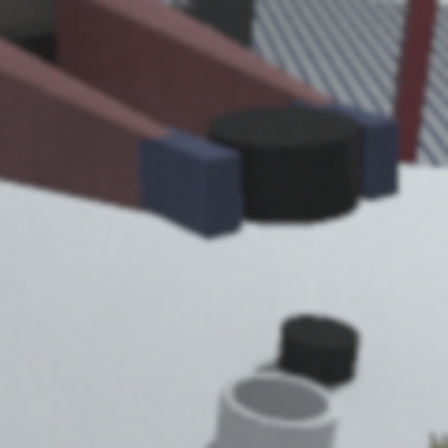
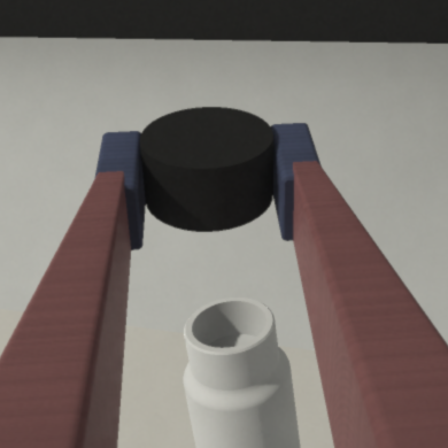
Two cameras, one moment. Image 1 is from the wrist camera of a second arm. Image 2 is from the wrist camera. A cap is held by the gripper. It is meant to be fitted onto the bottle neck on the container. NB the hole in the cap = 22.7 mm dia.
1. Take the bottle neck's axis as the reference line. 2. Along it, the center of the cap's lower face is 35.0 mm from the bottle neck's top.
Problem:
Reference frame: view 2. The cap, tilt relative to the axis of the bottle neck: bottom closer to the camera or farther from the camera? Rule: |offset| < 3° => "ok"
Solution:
Farther
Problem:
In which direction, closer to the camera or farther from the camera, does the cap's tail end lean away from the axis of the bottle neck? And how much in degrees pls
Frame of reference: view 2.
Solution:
5° closer
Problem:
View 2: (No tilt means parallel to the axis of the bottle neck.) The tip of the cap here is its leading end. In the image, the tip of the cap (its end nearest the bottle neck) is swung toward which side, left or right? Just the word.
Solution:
left
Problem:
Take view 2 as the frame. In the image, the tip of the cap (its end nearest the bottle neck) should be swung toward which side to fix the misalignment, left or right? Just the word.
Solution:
right
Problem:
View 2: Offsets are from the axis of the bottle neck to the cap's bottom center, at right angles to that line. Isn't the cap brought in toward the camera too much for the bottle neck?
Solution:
Yes
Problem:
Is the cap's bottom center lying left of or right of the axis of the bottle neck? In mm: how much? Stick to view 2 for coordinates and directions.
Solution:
0.2 mm right
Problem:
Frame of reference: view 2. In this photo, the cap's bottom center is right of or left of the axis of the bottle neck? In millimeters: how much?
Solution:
0.2 mm right
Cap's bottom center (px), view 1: x=284, y=202
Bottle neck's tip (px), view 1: x=279, y=398
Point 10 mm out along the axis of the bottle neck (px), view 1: x=285, y=346
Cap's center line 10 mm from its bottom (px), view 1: x=283, y=147
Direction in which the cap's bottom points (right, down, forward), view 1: [0.06, 0.98, 0.18]
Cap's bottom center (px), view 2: x=209, y=196
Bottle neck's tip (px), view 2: x=228, y=323
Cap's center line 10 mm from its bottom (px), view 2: x=207, y=153
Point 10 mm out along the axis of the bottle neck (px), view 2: x=223, y=286
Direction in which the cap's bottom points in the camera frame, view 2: [0.01, 0.88, 0.48]
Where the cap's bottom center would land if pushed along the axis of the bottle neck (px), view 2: x=231, y=335
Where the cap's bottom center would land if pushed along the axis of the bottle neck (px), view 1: x=262, y=387
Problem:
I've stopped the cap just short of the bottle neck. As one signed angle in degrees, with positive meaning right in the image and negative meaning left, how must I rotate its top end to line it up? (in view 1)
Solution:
8°
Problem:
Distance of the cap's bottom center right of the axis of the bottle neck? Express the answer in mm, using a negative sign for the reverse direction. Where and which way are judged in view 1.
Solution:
-3.1
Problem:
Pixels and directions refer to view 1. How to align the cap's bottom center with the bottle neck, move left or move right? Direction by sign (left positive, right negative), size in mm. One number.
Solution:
-3.1
